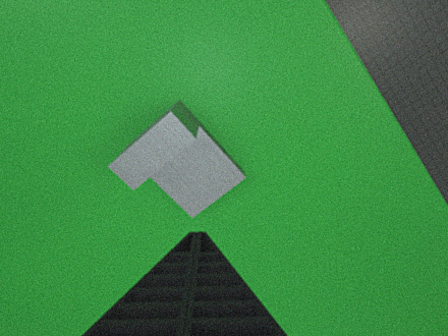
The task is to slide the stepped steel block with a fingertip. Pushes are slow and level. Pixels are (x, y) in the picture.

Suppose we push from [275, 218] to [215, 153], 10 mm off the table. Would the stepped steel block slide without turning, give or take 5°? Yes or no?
No
